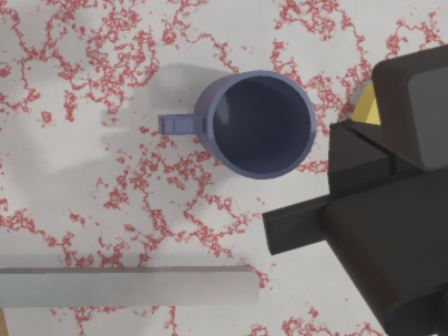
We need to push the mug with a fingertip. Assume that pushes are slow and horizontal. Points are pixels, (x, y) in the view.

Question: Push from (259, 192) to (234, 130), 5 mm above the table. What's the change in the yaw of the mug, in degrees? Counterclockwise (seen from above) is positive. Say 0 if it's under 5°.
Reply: 0
